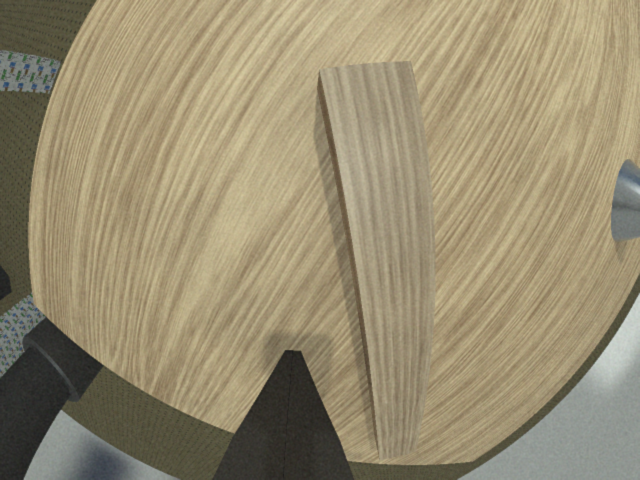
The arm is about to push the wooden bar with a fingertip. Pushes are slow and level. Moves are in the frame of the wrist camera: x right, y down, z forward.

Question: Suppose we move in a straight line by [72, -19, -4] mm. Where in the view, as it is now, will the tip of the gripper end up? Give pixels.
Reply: [425, 323]

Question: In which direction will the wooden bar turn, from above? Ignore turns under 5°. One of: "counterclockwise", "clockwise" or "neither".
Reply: clockwise
